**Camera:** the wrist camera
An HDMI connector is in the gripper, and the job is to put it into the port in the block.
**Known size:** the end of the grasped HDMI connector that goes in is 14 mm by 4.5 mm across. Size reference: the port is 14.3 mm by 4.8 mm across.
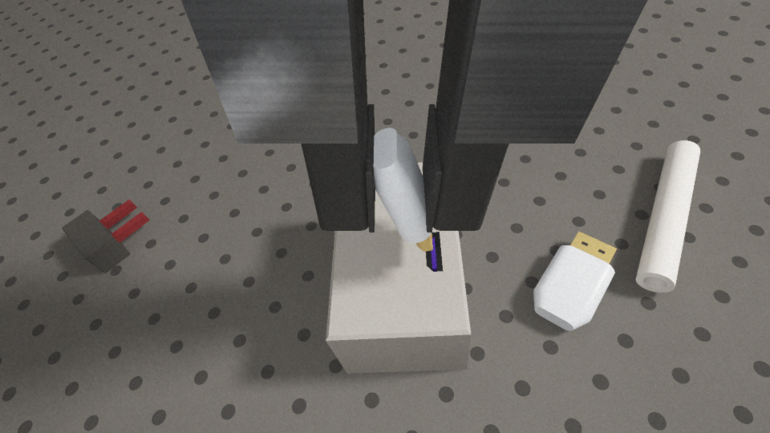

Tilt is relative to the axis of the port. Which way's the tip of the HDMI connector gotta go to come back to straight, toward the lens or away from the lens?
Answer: Away
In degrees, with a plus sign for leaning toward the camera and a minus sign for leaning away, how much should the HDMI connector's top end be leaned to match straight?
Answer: +2°
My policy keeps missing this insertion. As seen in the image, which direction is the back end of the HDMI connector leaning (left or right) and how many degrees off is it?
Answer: Left, 12 degrees
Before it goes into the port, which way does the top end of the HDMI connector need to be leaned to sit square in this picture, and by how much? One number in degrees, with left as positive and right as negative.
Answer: -12°
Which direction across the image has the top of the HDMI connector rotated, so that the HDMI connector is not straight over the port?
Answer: Left
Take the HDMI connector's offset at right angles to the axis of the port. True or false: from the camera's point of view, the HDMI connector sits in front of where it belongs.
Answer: False
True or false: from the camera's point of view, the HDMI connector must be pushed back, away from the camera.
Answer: False
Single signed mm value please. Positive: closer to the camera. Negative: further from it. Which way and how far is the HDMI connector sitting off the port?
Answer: -2
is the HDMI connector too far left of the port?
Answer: yes
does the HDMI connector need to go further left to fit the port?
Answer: no
